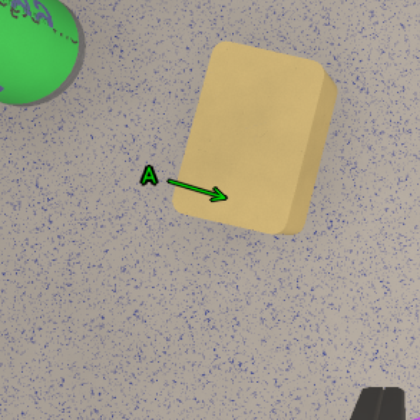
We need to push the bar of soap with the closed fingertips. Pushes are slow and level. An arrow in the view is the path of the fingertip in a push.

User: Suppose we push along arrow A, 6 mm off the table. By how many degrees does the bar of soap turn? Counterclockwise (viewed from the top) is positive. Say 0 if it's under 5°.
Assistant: 18
